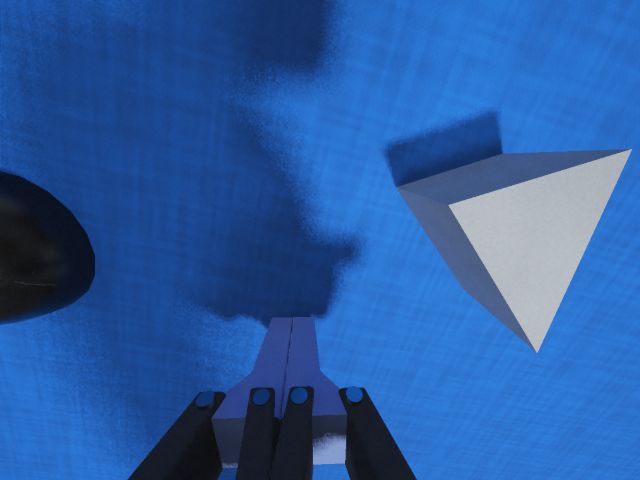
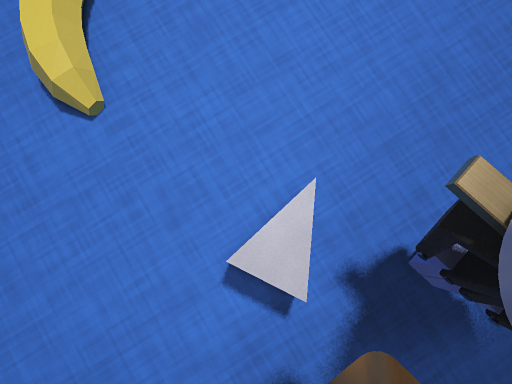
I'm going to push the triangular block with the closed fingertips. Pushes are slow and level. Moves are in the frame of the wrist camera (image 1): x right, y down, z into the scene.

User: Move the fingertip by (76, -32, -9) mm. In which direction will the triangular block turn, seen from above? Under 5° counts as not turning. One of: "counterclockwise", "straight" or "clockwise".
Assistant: counterclockwise
